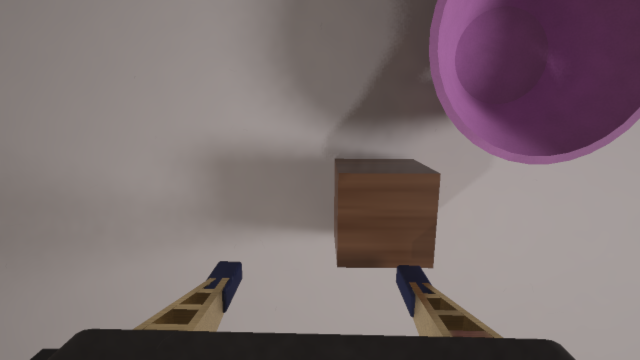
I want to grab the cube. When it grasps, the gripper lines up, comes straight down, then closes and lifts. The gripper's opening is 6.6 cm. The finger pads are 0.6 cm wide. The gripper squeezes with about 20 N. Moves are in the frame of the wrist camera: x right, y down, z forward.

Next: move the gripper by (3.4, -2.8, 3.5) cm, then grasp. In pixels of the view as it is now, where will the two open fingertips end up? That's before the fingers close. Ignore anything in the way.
(320, 200) and (443, 203)

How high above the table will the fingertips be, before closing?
1.1 cm

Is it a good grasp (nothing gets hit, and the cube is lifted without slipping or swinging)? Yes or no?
Yes
